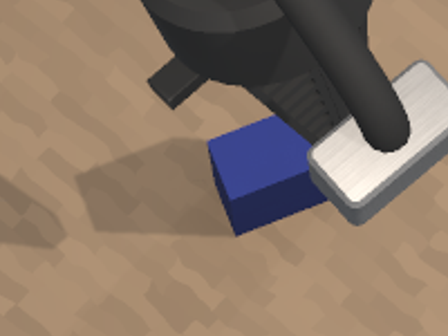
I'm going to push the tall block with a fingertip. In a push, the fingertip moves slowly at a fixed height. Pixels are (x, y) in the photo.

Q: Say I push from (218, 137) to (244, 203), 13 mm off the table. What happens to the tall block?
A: It slides, and turns counterclockwise by about 40° (seen from above).
